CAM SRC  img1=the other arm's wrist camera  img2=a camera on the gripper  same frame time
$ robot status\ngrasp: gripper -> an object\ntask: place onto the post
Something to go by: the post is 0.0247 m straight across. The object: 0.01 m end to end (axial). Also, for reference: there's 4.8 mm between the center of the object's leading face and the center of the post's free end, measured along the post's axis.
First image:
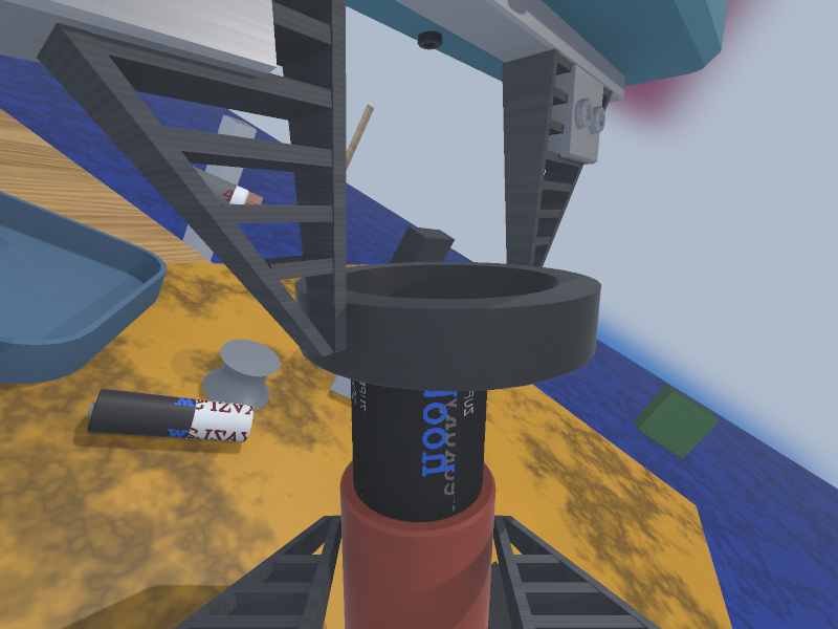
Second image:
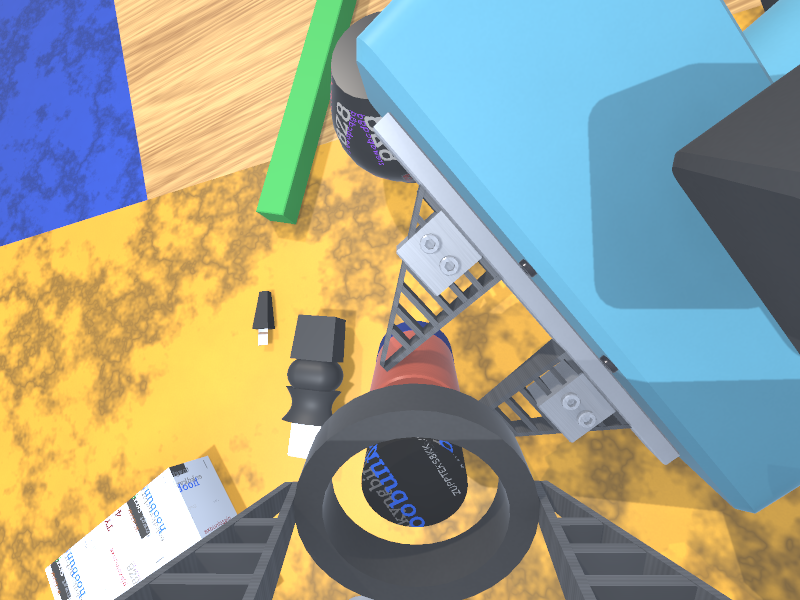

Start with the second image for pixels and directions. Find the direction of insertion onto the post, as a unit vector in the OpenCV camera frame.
[0.04, -0.27, 0.96]
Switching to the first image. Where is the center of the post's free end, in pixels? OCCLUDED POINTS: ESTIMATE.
(419, 352)
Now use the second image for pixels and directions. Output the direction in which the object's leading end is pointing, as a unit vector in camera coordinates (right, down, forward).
[0.03, -0.28, 0.96]
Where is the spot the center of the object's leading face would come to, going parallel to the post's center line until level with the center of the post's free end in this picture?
(414, 464)
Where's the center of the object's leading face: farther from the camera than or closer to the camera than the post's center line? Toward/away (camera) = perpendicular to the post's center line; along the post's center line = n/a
Closer
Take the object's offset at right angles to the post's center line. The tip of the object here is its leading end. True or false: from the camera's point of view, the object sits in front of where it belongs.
True
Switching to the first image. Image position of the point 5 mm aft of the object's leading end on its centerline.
(444, 304)
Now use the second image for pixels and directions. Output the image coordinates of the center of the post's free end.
(414, 484)
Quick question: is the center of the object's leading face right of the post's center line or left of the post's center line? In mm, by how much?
0 mm
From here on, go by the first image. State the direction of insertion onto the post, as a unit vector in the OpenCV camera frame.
[-0.01, 0.98, 0.21]
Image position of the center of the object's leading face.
(443, 333)
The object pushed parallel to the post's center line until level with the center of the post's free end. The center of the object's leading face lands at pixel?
(443, 360)
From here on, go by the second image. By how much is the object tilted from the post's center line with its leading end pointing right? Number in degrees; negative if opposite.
-1.0
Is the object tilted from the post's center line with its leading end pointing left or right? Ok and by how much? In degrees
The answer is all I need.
Left, 1.0 degrees
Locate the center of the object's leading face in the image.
(414, 479)
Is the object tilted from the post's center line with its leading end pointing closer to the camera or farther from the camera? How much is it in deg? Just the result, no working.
Closer, 0.5 degrees
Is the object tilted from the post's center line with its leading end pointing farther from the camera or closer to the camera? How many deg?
Closer, 0.5 degrees
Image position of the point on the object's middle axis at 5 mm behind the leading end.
(415, 498)
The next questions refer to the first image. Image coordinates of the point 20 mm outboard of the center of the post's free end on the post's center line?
(420, 240)
